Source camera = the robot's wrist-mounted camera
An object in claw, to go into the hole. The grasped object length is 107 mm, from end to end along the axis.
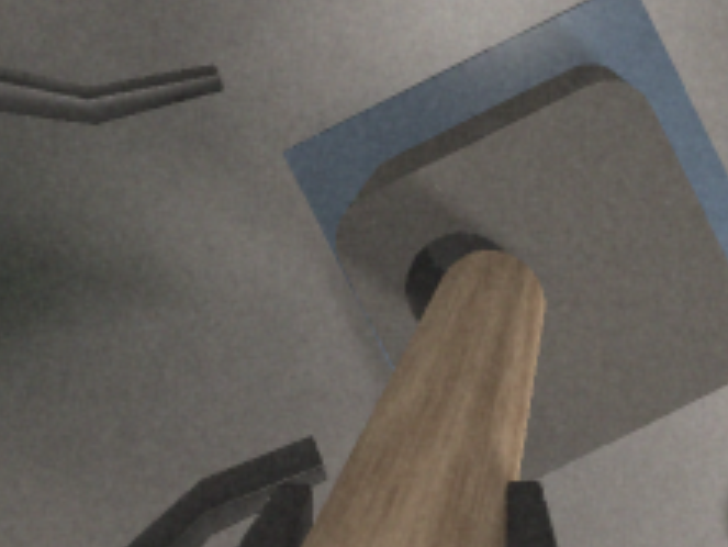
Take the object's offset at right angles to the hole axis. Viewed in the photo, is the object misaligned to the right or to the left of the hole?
Right
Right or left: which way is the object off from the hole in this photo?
It's off to the right.
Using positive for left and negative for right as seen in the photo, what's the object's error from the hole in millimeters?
-5.7 mm
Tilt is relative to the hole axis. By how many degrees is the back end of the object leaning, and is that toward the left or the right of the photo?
5°, toward the left.
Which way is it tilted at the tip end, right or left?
right
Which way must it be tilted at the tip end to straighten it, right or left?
left
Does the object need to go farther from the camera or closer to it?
Closer to the camera, by 2.0 mm.
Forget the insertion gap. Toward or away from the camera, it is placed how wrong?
Too far away from the camera
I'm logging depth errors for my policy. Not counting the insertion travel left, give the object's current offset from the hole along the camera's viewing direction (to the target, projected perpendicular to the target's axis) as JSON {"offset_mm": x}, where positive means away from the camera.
{"offset_mm": 2.0}
